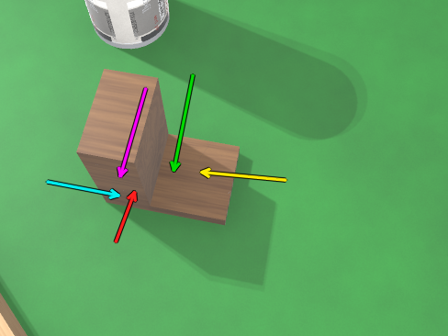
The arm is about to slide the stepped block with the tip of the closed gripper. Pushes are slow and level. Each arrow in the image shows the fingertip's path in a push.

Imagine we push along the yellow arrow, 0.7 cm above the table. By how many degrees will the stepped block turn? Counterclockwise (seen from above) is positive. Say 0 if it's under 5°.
0

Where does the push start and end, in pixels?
From [285, 180] to [201, 172]
